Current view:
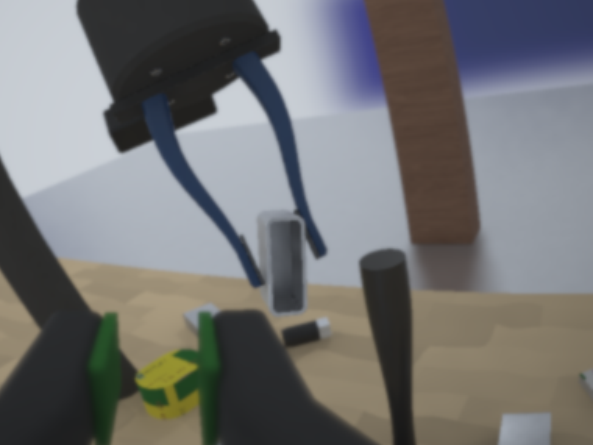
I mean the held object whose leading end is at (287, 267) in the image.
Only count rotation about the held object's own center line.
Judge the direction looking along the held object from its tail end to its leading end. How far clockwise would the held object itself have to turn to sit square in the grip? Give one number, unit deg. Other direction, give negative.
21
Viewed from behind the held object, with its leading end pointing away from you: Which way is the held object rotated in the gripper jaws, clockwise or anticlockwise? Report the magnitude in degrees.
anticlockwise, 21°
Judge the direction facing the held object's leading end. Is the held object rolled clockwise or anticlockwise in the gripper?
clockwise
